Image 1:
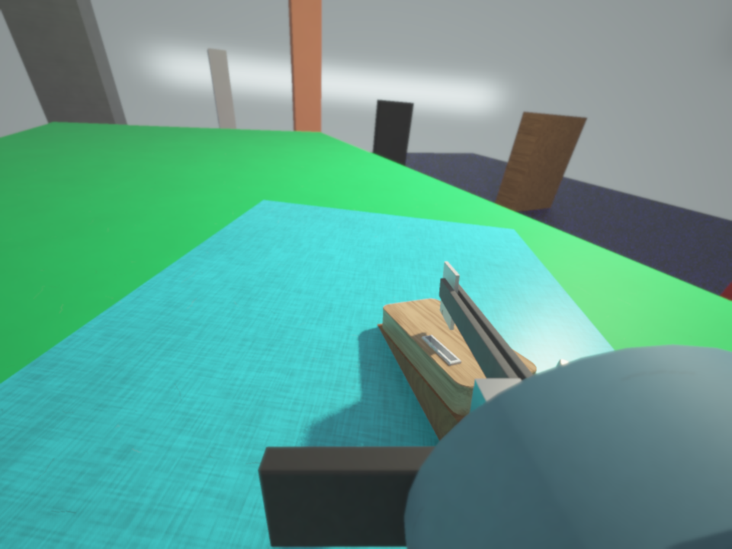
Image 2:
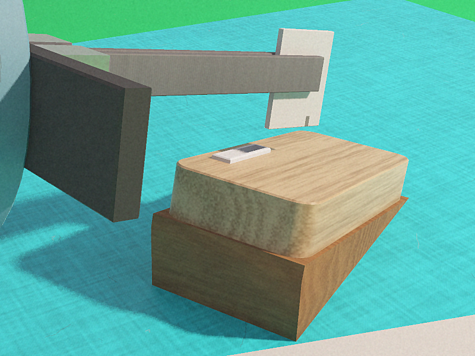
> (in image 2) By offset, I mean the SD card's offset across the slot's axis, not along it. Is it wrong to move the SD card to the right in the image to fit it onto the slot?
Yes
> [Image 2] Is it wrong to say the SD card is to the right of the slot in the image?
No
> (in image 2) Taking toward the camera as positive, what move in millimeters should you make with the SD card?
6.4 mm
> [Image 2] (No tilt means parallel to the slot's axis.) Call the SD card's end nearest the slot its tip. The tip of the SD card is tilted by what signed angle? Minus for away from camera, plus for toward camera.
-2°
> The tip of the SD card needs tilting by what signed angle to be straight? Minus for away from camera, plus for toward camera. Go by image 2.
+2°
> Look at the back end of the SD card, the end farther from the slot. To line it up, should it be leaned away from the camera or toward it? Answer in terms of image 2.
Away
